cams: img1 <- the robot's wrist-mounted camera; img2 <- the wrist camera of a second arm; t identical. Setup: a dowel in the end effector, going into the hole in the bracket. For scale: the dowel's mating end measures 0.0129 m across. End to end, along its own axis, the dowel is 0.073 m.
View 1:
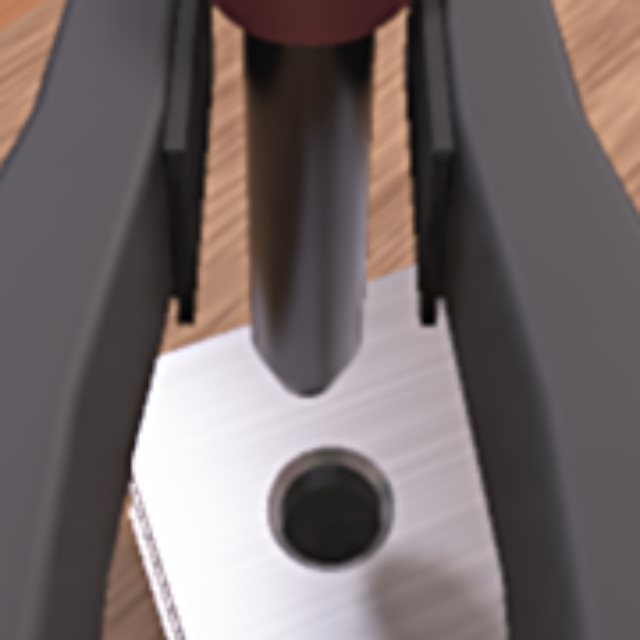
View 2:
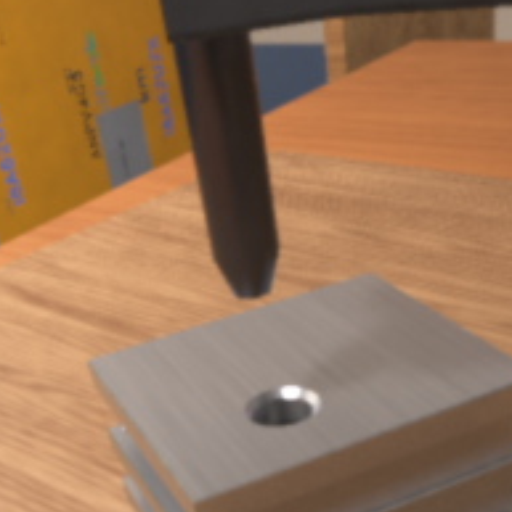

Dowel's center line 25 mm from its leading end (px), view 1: (307, 232)
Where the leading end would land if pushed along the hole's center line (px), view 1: (314, 488)
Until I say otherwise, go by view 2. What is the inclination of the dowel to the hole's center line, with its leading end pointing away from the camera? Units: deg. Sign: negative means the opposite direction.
-2
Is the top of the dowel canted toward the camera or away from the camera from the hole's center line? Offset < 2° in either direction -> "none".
Away
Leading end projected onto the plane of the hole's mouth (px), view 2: (270, 412)
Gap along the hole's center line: 26.3 mm
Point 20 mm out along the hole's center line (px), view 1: (325, 419)
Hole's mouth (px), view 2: (281, 406)
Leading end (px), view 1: (306, 369)
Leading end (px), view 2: (252, 292)
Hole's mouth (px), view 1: (330, 506)
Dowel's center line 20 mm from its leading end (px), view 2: (234, 181)
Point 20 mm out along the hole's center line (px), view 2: (269, 317)
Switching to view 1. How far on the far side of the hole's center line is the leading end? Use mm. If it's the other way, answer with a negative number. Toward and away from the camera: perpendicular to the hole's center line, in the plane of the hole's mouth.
2.6
